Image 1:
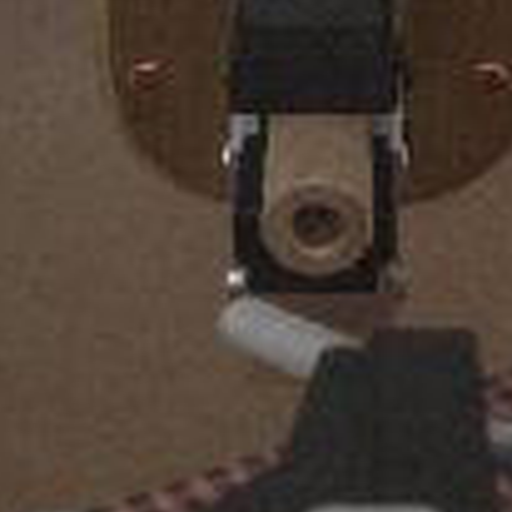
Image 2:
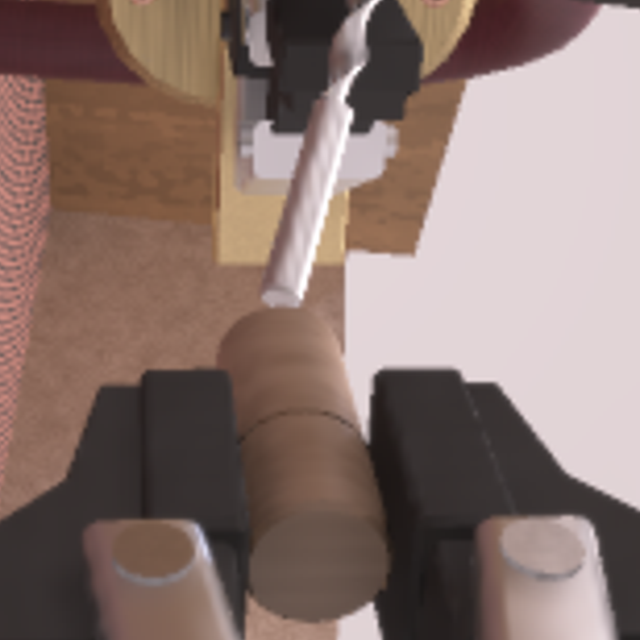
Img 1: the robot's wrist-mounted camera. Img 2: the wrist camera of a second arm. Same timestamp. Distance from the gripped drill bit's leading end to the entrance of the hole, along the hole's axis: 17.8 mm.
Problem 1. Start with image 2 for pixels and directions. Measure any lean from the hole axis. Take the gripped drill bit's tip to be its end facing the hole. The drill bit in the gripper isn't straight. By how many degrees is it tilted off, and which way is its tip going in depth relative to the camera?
26°, tip away from the camera

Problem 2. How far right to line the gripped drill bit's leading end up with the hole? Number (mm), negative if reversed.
-1.1

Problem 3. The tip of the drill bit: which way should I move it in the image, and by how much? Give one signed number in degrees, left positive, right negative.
-24°

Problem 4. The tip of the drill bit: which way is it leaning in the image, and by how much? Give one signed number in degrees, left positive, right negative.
24°

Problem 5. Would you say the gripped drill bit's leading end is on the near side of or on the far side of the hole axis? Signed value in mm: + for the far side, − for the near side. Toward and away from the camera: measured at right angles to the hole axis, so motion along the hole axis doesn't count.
5.8
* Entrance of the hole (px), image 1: (317, 229)
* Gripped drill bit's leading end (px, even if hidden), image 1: (242, 322)
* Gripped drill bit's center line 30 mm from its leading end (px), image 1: (455, 418)
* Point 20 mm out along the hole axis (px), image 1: (313, 363)
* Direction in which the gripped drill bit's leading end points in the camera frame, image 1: [-0.54, -0.06, 0.84]
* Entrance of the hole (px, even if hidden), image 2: (277, 357)
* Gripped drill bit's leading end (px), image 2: (279, 300)
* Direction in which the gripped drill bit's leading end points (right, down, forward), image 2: [-0.27, 0.76, -0.59]
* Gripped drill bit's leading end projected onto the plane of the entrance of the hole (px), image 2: (303, 414)
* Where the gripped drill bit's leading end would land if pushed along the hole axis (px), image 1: (253, 206)
